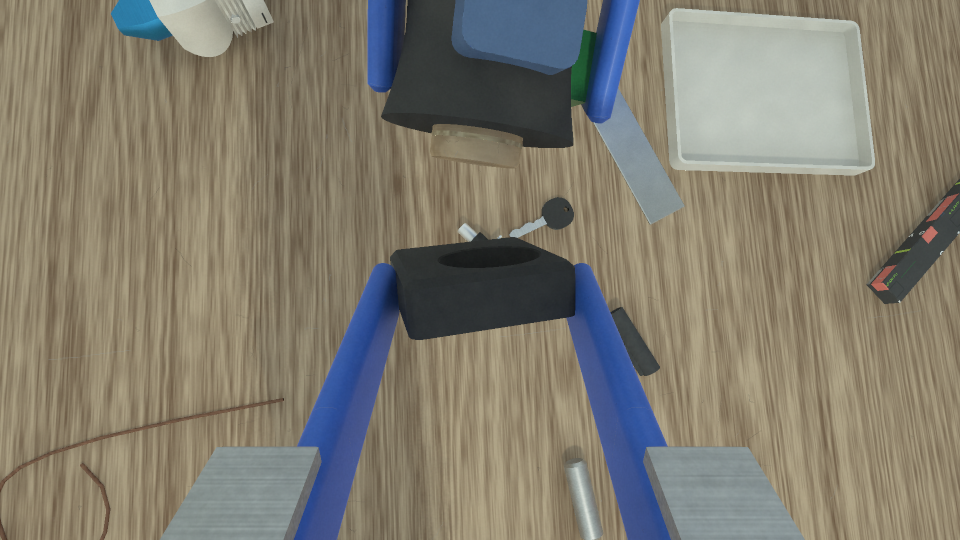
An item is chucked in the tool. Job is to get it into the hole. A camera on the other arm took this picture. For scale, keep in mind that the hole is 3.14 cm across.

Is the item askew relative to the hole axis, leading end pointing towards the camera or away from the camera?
Towards
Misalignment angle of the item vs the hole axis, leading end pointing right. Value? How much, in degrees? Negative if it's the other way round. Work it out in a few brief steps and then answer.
Leading end at (474, 162)
30 mm back along its center line: (487, 59)
If it were straight, that would be at (466, 57)
The difference has a component of 20.7 px right
At about 3.41 px/mm, that's 20.7 / 3.41 = 6.1 mm
Its rear end leans asin(6.1 / 30) = 12° that way, so its leading end points left
=> -12
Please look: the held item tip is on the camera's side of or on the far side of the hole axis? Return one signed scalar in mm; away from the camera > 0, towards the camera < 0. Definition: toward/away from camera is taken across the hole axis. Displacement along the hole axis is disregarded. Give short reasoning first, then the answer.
Leading end at (474, 162), hole at (489, 256)
Gap along the axis ≈ 28.4 mm
Pushed straight in, it lands at (480, 253)
Its miss has a component of 3.1 px away from the camera
Scale that way ≈ 0.62 px/mm
Offset = 3.1 / 0.62 = 5.0 mm
=> 5.0
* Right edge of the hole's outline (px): (539, 252)
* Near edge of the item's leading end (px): (474, 160)
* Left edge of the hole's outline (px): (439, 259)
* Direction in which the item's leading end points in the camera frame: [-0.14, 0.98, 0.17]
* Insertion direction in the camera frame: [0.07, 0.97, 0.24]
